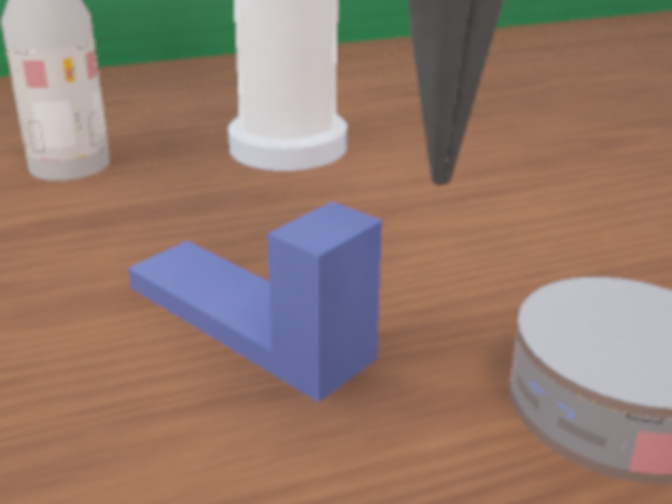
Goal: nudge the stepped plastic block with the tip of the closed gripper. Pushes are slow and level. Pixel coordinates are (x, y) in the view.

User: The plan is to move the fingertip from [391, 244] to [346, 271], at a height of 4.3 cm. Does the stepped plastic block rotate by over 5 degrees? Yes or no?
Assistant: Yes

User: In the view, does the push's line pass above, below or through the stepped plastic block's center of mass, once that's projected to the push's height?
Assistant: Below it

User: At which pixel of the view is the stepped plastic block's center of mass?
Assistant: [280, 299]

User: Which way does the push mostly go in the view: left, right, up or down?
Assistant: left
